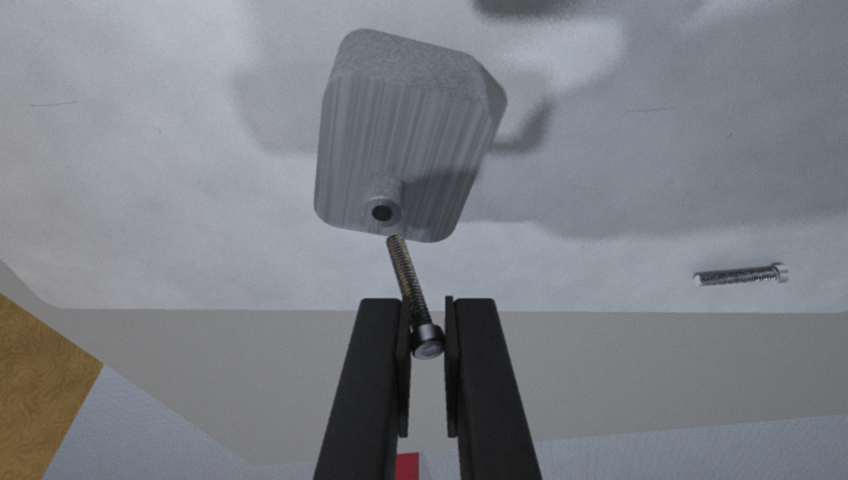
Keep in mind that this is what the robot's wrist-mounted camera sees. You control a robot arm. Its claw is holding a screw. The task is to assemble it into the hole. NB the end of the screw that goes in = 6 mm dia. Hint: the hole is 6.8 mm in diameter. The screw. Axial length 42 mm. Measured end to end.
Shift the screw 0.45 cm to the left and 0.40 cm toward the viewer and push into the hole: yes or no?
No. Swing the screw's tail end 15° to the left and 3° away from the viewer, pivoting on its tip. Then make that move, and slide it straight in.
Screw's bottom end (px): (394,239)
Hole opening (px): (382,213)
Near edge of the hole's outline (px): (382,205)
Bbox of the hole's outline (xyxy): [371, 205, 393, 221]
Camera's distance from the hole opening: 14.6 cm
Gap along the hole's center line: 0.72 cm
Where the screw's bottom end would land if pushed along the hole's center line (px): (395,223)
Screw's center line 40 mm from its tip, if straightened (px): (386,352)
